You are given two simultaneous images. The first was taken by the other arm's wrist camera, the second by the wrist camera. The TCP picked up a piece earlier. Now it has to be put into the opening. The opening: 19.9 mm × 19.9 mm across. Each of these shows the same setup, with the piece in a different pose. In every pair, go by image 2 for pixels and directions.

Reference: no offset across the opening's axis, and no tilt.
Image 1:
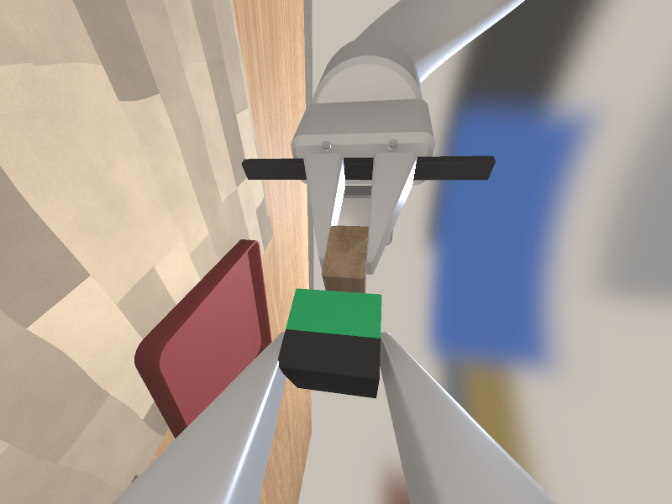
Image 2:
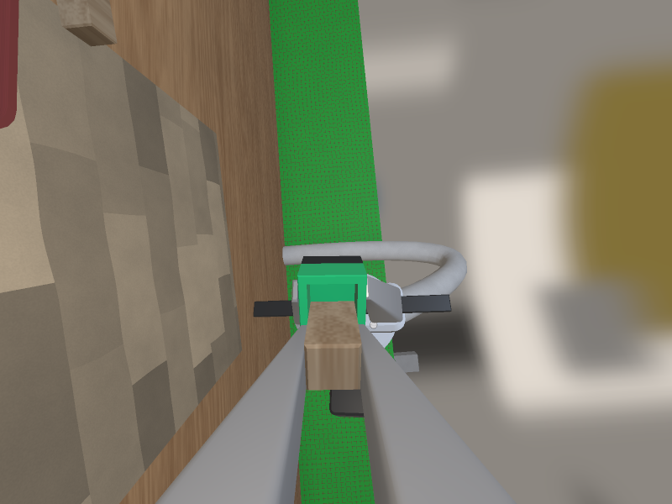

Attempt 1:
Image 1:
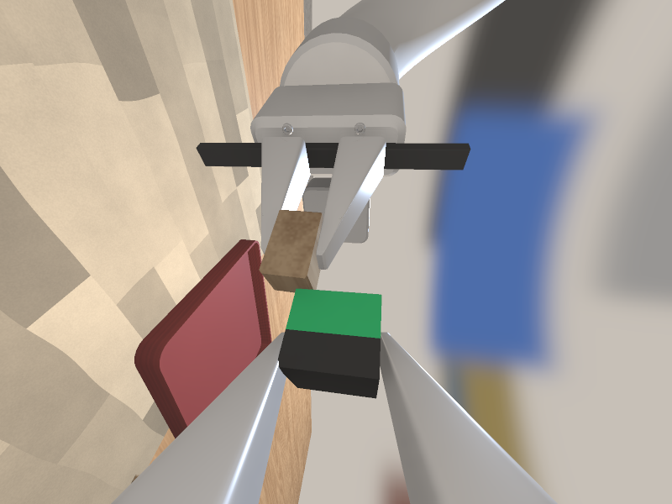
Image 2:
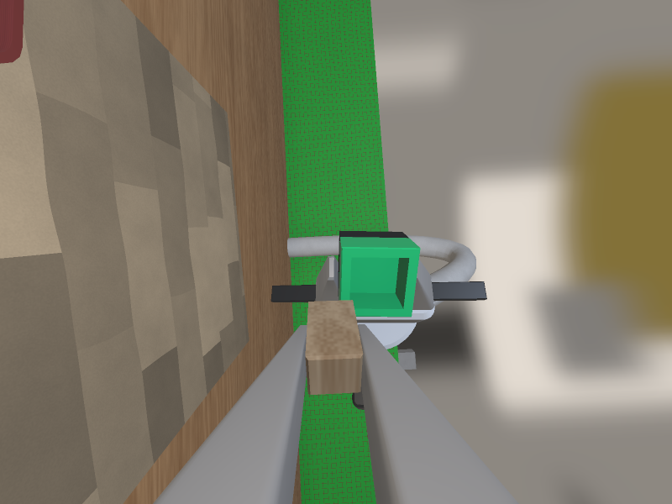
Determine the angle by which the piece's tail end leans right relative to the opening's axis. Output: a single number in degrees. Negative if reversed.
1.0
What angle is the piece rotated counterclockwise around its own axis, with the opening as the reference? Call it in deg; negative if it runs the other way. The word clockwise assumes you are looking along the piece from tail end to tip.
1.4
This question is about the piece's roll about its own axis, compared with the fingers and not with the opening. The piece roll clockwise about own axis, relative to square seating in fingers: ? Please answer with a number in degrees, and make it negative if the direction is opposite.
0.2
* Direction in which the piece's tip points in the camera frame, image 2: [-0.05, -0.44, 0.90]

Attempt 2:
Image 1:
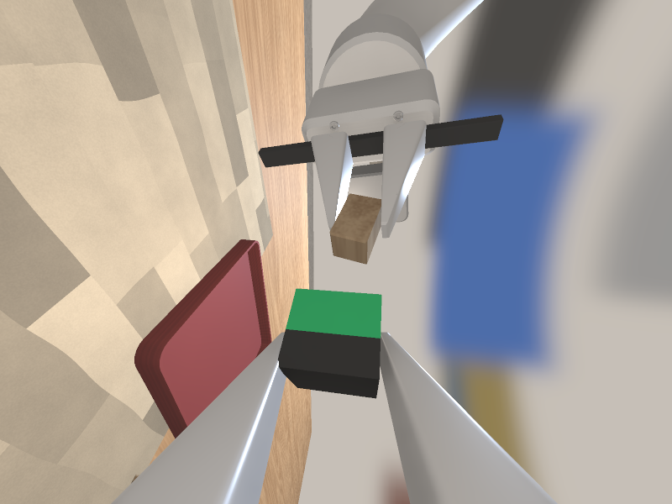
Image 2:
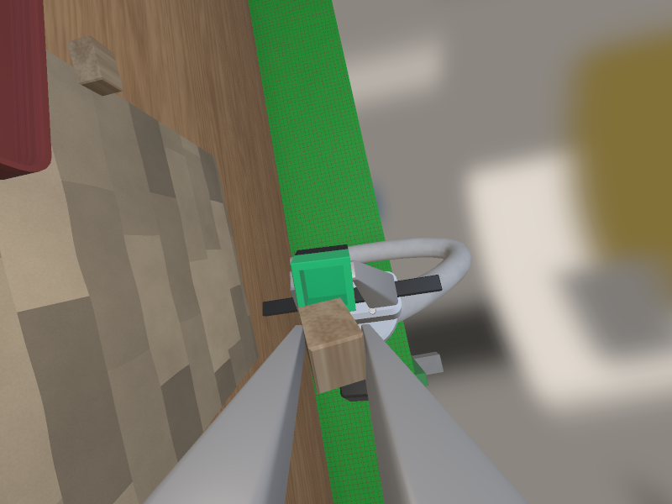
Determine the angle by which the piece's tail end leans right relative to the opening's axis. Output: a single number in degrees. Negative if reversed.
13.5
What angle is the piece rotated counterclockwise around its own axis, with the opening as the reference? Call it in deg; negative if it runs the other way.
1.0
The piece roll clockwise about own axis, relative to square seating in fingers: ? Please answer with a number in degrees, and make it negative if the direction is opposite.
-7.8
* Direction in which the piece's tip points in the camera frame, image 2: [-0.24, -0.25, 0.94]
